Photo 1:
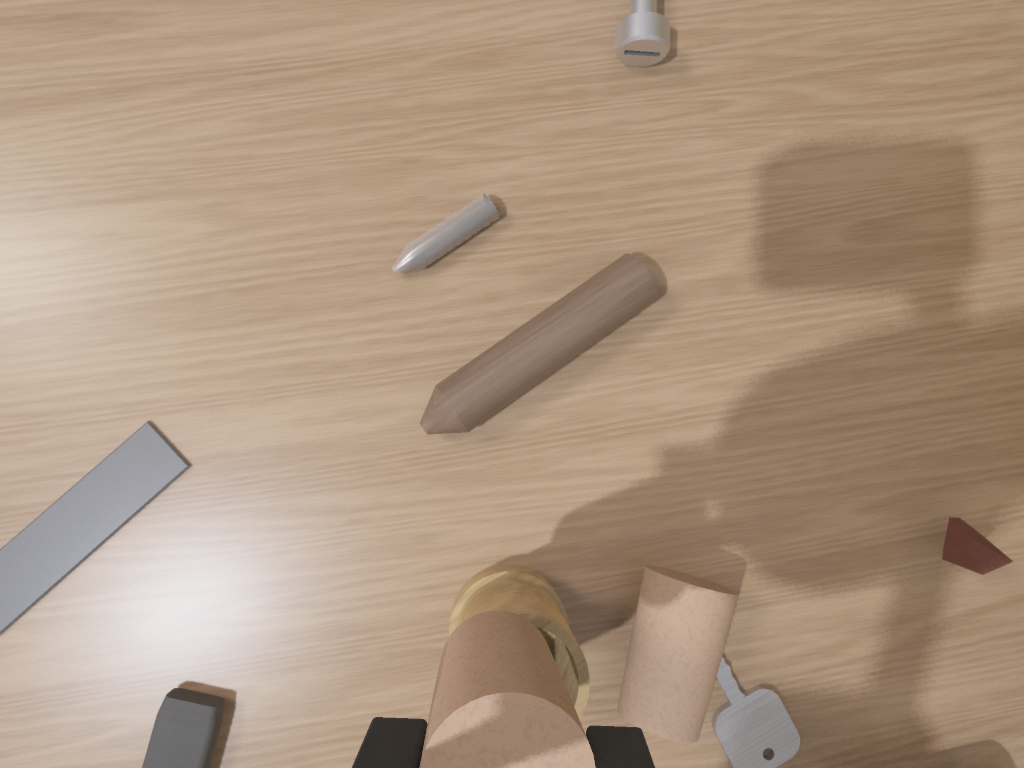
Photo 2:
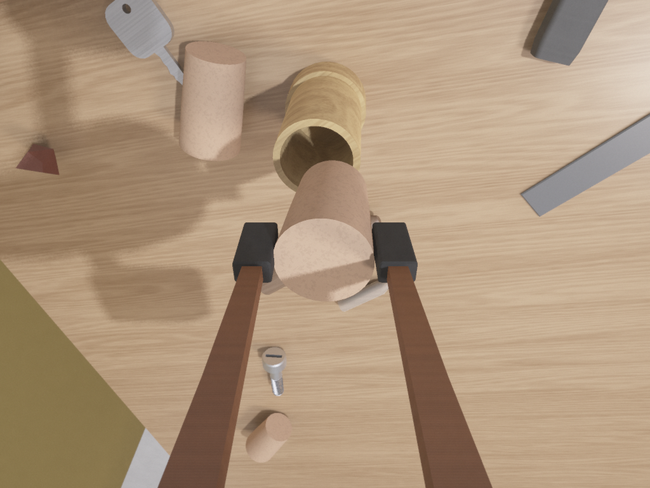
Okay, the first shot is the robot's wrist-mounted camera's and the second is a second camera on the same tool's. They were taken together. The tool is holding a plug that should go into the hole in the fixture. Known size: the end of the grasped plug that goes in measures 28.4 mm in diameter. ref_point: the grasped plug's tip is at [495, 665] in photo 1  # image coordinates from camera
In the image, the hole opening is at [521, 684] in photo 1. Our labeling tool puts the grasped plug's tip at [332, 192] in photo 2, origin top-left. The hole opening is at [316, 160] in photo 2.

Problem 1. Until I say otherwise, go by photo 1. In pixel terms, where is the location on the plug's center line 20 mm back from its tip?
[500, 706]
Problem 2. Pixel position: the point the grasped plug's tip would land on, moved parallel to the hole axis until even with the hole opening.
[494, 652]
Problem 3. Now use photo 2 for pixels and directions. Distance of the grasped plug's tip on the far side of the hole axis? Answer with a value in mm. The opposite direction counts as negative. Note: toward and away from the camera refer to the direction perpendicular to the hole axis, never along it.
+6.6
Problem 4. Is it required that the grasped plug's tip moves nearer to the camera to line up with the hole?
yes
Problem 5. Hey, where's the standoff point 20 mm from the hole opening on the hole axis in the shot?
[311, 188]
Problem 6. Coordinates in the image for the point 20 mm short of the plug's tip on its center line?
[329, 218]
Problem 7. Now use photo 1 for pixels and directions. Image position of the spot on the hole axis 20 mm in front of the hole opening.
[529, 715]
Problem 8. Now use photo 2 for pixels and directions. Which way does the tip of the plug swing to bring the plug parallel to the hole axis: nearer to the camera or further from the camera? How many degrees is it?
nearer, 5.9°
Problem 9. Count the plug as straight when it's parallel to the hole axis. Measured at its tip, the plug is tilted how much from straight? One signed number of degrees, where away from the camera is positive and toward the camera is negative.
+5.9°
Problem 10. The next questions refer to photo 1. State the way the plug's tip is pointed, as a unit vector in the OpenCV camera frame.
[-0.07, -0.01, 1.00]
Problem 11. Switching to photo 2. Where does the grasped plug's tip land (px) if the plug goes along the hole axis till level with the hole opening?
[334, 178]
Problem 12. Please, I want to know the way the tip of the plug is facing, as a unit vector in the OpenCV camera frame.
[0.08, -0.55, 0.83]
